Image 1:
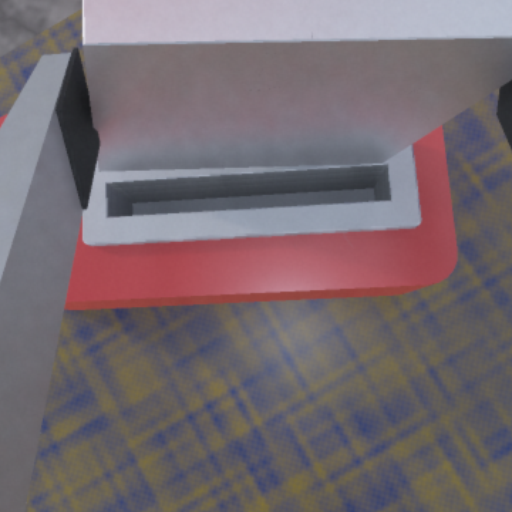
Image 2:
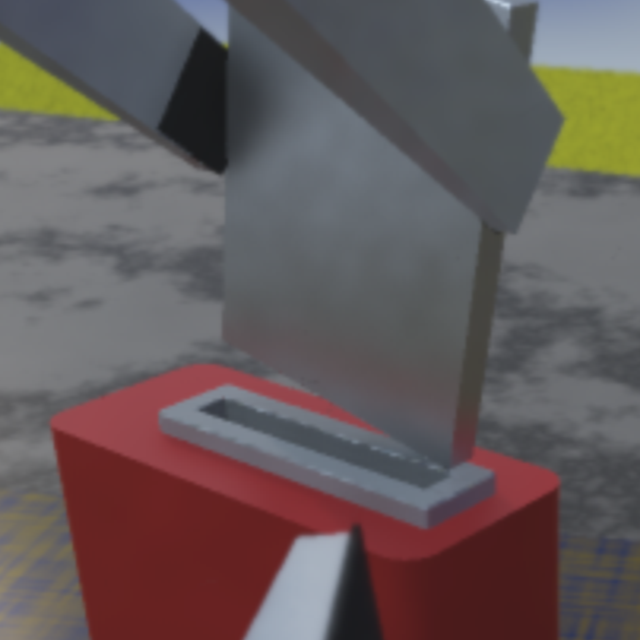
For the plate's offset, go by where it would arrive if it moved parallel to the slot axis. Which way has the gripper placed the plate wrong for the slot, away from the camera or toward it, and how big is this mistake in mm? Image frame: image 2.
Away from the camera, 4.7 mm.
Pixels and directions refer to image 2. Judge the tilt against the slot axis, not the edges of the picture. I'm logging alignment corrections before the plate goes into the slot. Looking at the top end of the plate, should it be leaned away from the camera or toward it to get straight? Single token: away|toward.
away
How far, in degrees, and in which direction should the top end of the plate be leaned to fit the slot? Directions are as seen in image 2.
8° to the left
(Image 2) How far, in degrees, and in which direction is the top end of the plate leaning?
8° to the right
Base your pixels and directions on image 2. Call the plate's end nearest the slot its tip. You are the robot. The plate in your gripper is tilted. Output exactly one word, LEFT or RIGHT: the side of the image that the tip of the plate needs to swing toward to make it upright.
RIGHT
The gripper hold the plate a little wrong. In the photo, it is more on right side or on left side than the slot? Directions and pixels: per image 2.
Right side
